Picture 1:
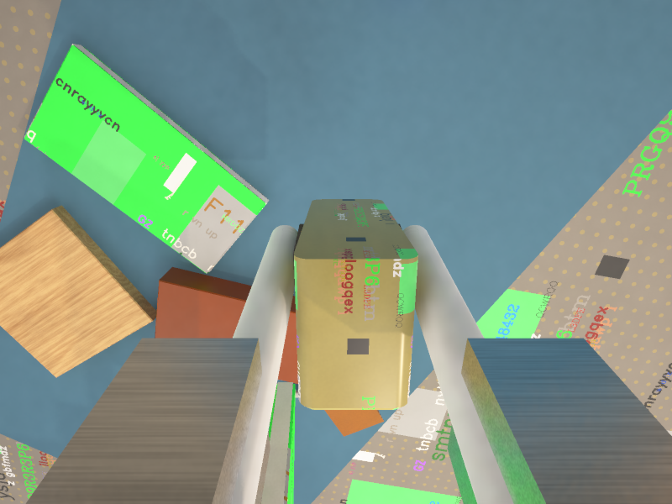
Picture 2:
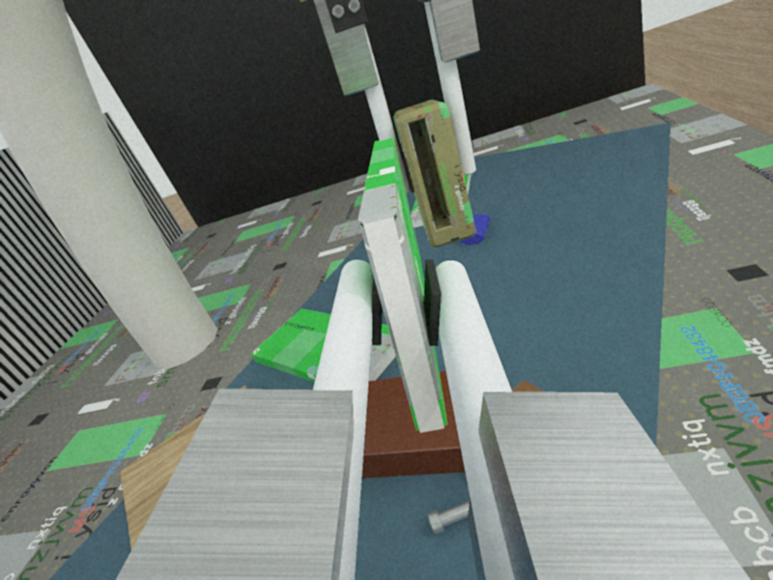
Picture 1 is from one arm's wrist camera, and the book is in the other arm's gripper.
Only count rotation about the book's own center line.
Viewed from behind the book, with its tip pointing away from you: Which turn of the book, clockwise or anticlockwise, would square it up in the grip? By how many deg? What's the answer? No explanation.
Clockwise, 14°
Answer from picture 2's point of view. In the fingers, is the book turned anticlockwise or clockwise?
Anticlockwise
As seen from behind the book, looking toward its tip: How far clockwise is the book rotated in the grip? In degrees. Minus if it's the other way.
-14
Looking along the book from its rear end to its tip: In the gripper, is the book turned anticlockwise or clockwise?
Anticlockwise
